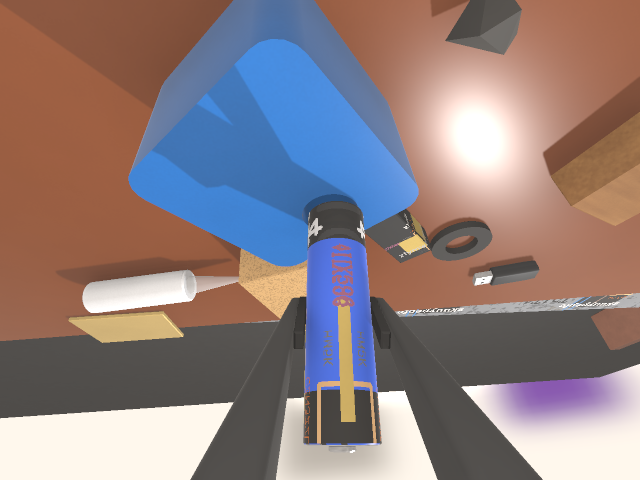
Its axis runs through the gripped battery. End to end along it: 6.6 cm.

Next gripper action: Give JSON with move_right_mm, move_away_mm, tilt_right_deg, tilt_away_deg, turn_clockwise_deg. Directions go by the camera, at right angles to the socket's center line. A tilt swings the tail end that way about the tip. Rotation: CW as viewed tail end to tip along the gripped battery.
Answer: {"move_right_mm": -1.6, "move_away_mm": -0.5, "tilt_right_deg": 5, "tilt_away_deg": -4, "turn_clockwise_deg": 0}
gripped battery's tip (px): (335, 216)
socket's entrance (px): (330, 213)
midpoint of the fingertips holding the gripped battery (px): (337, 303)
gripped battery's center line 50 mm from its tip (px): (340, 376)
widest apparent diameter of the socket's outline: 57 px
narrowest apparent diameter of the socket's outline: 36 px
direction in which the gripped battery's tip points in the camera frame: [0.00, -0.86, 0.52]
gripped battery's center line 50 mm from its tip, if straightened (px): (357, 372)
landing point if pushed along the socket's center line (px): (335, 214)
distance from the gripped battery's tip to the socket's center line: 1.6 mm
